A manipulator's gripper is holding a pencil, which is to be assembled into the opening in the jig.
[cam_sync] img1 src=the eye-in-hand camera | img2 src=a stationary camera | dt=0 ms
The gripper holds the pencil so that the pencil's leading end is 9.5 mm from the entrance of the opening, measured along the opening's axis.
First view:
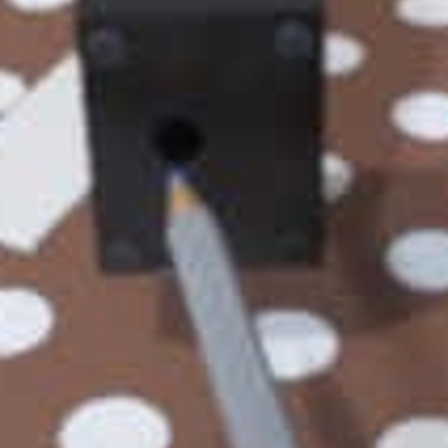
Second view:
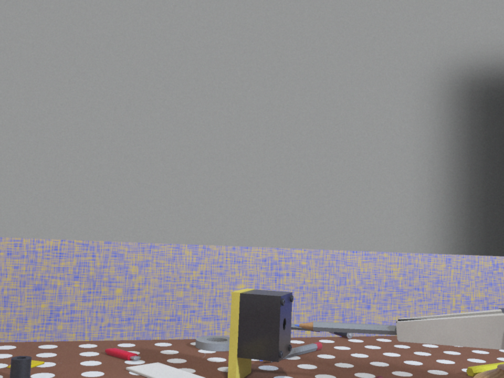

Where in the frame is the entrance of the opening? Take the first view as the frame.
(179, 143)

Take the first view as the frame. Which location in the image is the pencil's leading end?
(174, 174)

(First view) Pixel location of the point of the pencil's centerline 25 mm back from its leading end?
(204, 261)

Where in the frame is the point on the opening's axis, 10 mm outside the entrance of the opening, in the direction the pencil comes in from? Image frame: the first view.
(179, 175)

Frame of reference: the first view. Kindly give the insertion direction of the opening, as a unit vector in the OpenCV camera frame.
[-0.07, -0.44, 0.90]

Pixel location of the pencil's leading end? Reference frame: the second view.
(294, 325)

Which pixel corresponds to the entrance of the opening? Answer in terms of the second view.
(284, 324)

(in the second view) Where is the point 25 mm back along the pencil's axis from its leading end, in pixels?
(323, 326)

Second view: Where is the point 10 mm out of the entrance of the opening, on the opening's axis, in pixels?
(295, 325)

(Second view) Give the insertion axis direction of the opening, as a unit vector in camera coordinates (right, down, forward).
[-0.95, -0.01, 0.31]

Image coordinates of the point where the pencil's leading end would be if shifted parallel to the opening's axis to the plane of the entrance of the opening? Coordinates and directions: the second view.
(284, 324)

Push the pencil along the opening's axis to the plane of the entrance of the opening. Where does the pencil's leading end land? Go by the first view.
(175, 143)

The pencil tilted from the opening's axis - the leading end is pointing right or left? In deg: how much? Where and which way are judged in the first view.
11.0° left

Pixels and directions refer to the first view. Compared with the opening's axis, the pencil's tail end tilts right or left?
right
